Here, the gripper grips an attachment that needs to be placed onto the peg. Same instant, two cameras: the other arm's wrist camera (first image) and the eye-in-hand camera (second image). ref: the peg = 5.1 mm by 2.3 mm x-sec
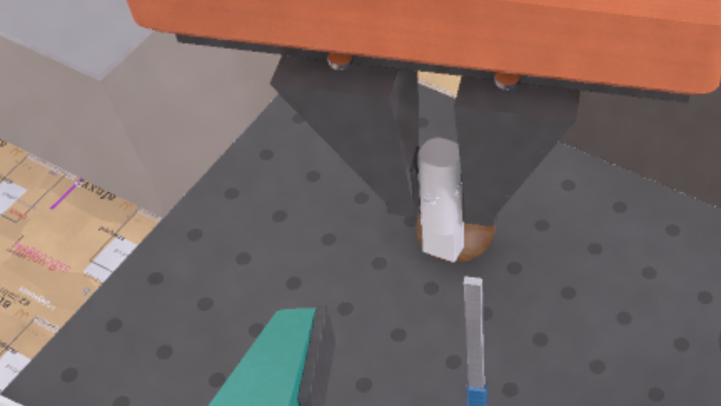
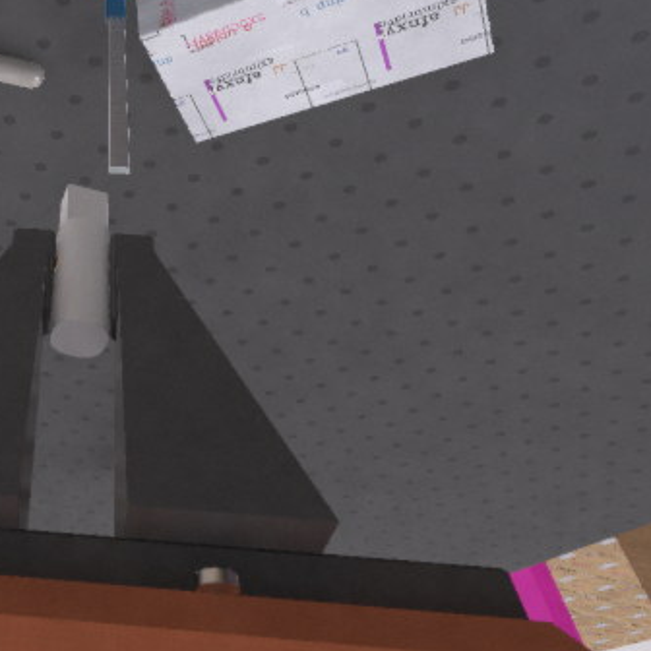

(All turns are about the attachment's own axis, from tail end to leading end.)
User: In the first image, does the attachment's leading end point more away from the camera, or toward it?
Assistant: away
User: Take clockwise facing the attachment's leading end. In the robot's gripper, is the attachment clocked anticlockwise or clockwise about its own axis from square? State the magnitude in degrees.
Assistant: 15° anticlockwise
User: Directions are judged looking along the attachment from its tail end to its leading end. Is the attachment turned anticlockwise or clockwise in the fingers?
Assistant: clockwise
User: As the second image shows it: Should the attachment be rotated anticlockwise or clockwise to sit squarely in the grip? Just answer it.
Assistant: anticlockwise
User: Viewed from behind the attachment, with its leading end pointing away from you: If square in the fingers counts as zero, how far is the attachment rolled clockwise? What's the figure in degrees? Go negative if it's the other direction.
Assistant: 15
